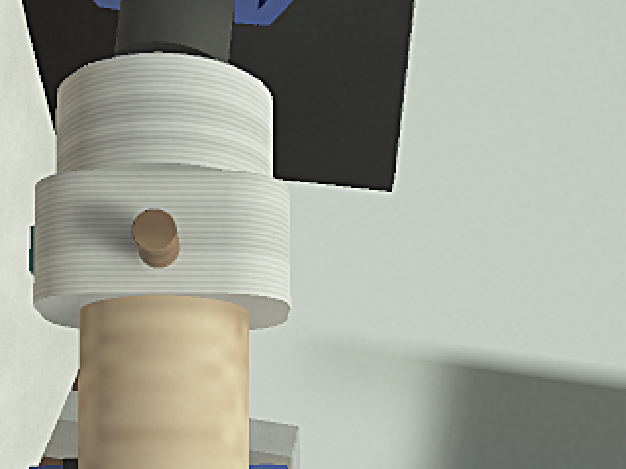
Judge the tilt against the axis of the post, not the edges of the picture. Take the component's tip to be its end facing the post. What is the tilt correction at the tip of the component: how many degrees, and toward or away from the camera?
2° toward the camera
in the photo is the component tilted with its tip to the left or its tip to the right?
left
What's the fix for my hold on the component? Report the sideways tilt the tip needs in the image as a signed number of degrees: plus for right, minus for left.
6°
